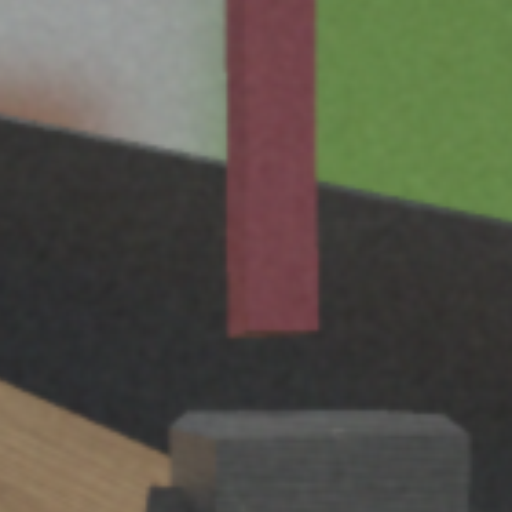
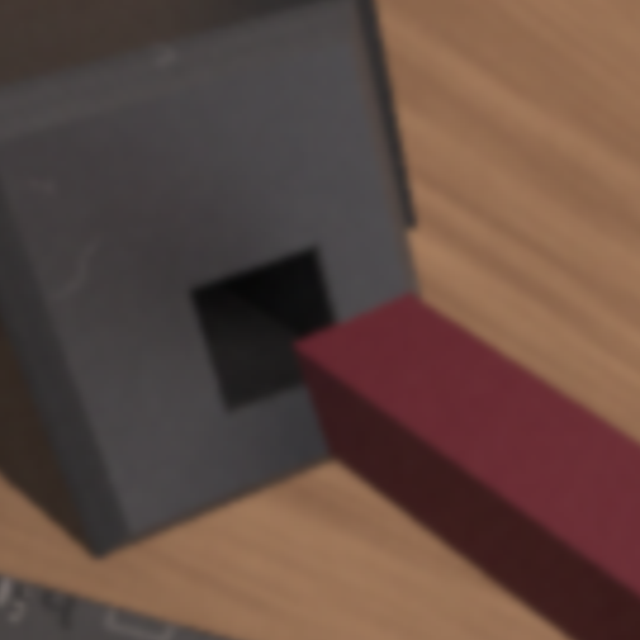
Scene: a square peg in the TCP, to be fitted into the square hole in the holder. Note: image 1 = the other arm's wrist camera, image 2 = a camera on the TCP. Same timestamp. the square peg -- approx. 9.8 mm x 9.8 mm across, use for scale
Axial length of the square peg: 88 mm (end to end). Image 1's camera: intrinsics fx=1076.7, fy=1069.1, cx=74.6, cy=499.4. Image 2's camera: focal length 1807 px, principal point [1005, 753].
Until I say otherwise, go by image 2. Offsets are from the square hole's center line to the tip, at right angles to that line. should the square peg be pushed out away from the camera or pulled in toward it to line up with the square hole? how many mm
pulled in toward the camera, 1 mm
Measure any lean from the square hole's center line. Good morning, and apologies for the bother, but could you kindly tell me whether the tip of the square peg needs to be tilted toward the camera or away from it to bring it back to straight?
Away
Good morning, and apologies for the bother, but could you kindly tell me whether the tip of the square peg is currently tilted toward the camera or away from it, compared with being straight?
Toward
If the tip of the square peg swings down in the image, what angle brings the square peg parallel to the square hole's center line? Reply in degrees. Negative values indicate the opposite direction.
+2
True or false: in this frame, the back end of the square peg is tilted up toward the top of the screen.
False
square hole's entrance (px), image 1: [283, 412]
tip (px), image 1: [271, 333]
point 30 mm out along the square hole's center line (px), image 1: [285, 196]
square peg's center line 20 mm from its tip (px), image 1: [270, 189]
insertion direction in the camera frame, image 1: [0.01, 0.99, 0.11]
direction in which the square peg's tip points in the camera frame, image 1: [0.02, 1.00, 0.06]
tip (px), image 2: [369, 375]
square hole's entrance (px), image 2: [273, 331]
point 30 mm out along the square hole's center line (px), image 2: [493, 476]
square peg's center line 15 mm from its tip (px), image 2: [485, 456]
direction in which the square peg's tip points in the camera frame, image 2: [-0.72, -0.49, 0.49]
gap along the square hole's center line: 11 mm
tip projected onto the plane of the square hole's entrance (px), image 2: [293, 325]
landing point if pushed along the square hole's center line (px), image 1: [271, 412]
